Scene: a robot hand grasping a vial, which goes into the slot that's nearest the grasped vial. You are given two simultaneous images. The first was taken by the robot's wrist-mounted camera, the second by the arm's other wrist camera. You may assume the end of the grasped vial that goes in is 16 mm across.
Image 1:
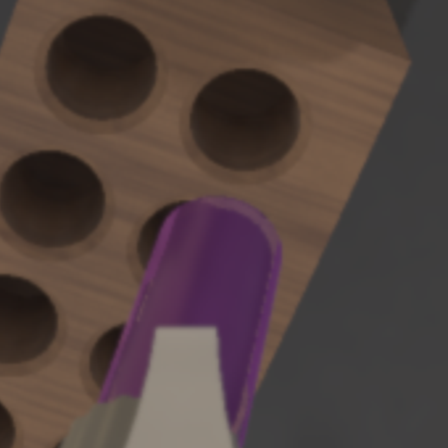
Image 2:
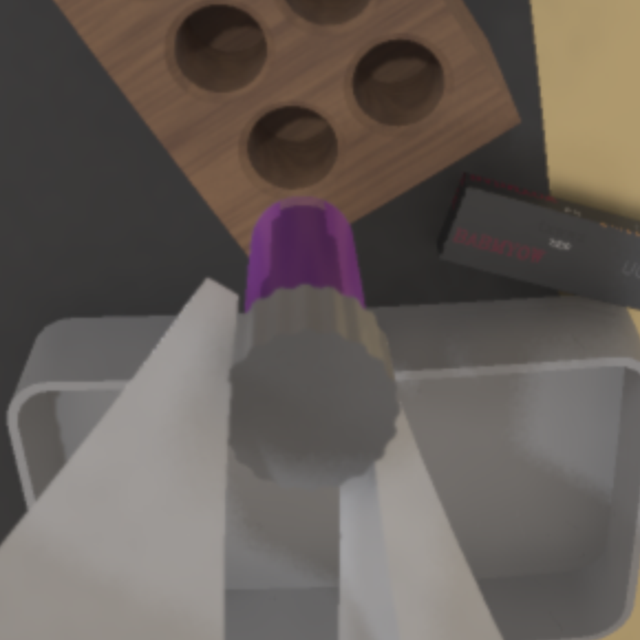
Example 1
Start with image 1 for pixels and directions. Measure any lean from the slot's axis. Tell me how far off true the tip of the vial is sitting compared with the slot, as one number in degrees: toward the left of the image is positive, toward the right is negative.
-9°
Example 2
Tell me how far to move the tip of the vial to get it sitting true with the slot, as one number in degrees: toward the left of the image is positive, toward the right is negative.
9°
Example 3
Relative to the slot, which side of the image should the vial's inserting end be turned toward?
Left
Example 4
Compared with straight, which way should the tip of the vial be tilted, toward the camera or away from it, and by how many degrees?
Away from the camera, 4°
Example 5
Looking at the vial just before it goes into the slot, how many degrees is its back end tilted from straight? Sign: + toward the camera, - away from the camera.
-4°
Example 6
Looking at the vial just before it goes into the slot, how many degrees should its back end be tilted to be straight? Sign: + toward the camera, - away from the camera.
+4°
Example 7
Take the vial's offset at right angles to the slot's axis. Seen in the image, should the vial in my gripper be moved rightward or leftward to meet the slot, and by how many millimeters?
Rightward, 4.1 mm
